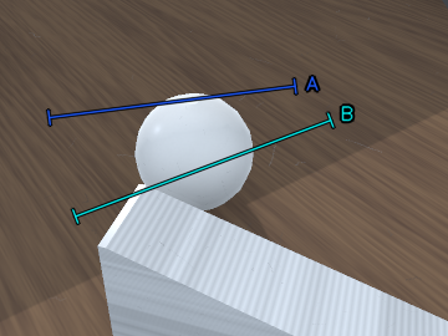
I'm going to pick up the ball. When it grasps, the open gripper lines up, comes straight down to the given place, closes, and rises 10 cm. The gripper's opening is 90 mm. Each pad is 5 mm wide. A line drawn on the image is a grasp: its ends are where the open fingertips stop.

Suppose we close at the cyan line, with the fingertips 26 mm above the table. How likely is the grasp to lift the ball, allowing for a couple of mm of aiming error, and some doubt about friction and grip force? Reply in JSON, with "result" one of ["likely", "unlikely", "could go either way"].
{"result": "unlikely"}
